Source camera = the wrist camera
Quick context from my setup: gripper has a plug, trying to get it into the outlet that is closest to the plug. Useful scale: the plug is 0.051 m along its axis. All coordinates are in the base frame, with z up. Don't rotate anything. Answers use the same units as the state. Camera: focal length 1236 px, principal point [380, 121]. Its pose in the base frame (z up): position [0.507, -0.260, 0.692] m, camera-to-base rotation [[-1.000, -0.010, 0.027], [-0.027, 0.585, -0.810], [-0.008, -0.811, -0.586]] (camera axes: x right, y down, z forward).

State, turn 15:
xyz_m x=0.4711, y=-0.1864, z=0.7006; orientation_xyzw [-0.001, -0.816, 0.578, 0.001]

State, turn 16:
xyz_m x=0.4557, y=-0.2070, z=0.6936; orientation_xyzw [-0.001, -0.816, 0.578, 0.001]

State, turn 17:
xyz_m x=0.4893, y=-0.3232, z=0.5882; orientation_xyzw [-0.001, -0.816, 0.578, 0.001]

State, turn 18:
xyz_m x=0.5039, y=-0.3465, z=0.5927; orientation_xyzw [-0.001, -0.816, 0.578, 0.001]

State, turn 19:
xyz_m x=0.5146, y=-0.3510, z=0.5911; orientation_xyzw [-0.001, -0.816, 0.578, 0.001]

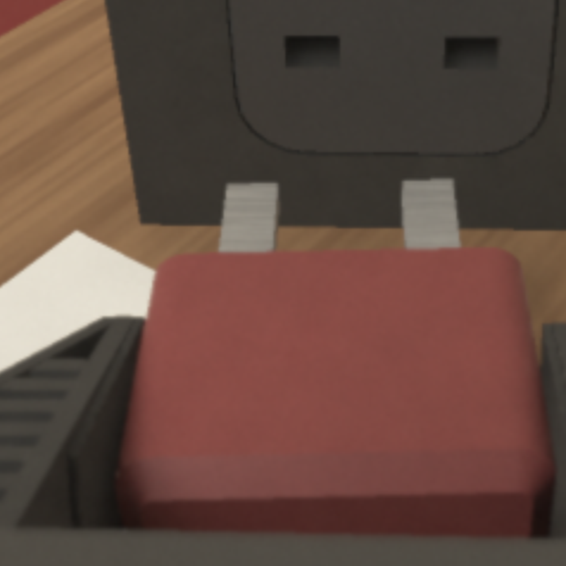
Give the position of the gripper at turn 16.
x=0.4557, y=-0.2070, z=0.6936

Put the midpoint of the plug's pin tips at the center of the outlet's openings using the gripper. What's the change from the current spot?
x=-0.0061, y=-0.0220, z=0.0069

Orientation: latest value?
[-0.001, -0.816, 0.578, 0.001]

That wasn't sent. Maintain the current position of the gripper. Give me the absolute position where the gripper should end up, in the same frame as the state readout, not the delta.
x=0.5146, y=-0.3510, z=0.5911
